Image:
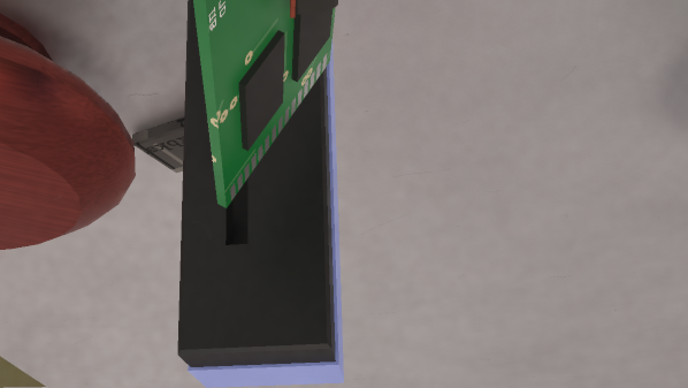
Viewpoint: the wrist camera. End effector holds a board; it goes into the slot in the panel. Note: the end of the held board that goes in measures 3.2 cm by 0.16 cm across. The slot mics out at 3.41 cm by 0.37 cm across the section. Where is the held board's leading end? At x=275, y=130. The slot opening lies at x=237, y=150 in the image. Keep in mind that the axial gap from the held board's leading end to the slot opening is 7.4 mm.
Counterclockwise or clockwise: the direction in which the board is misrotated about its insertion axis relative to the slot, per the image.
clockwise

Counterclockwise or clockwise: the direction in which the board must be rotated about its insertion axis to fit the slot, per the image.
counterclockwise

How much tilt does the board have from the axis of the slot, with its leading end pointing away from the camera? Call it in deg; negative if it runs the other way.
-2

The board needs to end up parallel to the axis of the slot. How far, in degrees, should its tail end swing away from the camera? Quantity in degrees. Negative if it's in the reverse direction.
-2

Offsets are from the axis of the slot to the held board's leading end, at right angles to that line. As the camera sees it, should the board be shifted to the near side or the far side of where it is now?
the far side

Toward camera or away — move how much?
3.1 mm away from the camera.

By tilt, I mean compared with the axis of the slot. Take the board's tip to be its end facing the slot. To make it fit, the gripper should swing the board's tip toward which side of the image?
Right
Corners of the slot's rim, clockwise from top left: x=227, y=64, x=248, y=62, x=247, y=243, x=225, y=245
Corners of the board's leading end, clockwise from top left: x=321, y=58, x=329, y=62, x=226, y=209, x=217, y=204
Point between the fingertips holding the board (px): x=273, y=4
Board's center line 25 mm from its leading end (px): x=277, y=20
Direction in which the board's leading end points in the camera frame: [0.00, 0.37, 0.93]
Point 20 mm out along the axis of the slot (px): x=212, y=85
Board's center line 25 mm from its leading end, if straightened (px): x=249, y=34
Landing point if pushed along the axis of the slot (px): x=281, y=152
